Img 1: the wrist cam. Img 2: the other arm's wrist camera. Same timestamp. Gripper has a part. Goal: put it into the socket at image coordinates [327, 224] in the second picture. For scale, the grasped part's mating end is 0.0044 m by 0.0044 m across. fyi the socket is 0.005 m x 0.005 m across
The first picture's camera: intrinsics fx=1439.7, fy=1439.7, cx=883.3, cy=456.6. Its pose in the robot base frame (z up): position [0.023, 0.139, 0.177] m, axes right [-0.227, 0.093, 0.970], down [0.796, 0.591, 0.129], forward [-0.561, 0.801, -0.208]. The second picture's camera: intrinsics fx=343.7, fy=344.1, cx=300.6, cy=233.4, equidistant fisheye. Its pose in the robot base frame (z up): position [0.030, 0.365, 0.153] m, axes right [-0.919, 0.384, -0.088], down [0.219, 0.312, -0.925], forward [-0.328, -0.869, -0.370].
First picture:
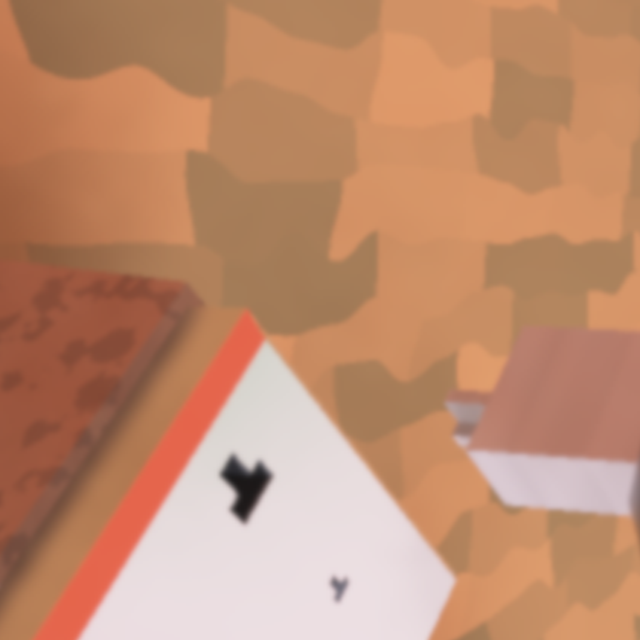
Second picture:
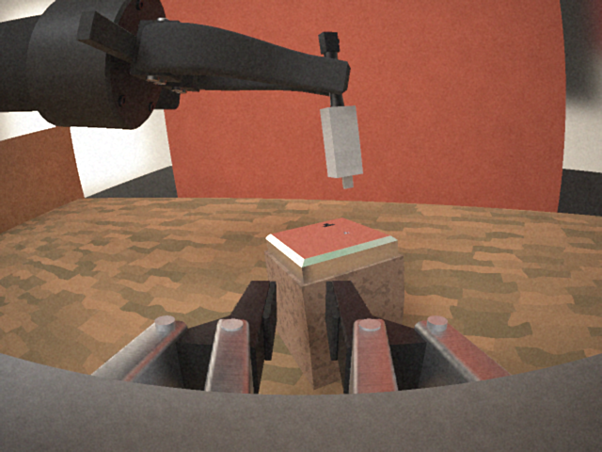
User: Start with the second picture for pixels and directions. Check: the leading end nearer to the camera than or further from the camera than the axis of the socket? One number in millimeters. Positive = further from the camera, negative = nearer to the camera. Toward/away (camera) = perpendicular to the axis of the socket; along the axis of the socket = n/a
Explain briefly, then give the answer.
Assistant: The second picture: leading end at (346, 187), socket at (327, 224)
The first picture: leading end at (457, 410), socket at (243, 482)
Let g be the gap along the axis, d the offset away from the second picture's camera, and s the offset to the right in the second picture
s ≈ 10.4 mm
In the second picture it looks 15.5 mm out along the axis: 0.96 g + 0.26 d - 0.01 s = 15.5
In the first picture it looks -7.9 mm across the axis (down is positive): -0.86 d - 0.51 s = -7.9
Solving: g = 15.4 mm, d = 3.0 mm
=> 3.0

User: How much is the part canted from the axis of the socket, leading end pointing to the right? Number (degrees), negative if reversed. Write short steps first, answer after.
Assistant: Leading end at (346, 187)
50 mm back along its center line: (333, 76)
If it were straight, that would be at (333, 76)
The difference has a component of 0.0 px to the left
At about 2.3 px/mm, that's 0.0 / 2.3 = 0.0 mm
Its back end leans asin(0.0 / 50) = 0° that way
=> 0
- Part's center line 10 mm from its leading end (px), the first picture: (558, 417)
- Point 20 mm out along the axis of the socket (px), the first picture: (445, 500)
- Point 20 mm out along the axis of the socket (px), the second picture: (322, 180)
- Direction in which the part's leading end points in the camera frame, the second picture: [0.13, 0.95, 0.28]
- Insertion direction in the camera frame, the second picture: [0.13, 0.95, 0.28]
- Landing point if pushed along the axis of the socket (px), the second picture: (350, 220)
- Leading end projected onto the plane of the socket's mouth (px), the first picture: (310, 400)

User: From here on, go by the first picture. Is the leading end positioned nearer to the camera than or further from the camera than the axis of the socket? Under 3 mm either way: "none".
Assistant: Further

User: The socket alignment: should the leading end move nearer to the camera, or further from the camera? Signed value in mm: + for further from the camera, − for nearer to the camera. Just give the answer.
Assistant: -7.7
